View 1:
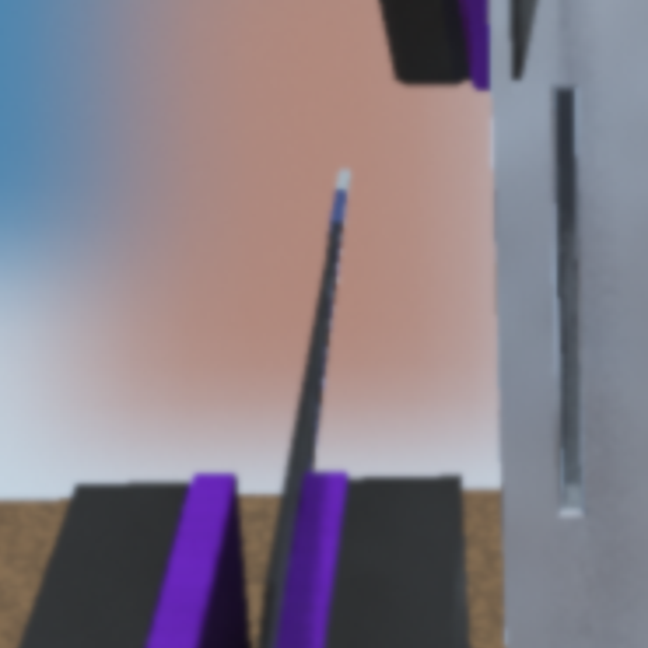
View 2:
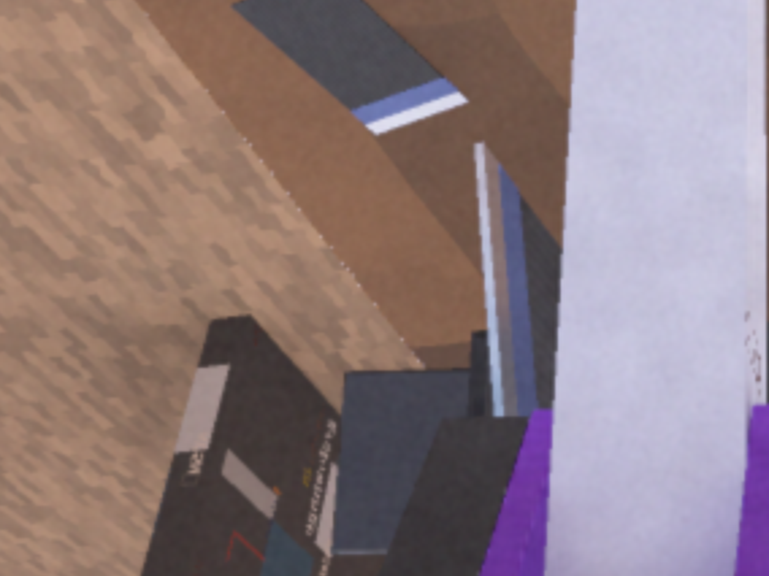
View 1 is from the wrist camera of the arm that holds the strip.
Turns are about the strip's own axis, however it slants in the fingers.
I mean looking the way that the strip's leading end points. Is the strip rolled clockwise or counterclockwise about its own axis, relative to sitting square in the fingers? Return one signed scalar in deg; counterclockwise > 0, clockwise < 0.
-9

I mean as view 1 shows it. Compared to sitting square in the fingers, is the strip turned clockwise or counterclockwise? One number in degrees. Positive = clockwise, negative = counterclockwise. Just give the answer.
9

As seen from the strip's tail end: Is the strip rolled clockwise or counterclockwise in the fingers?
Clockwise
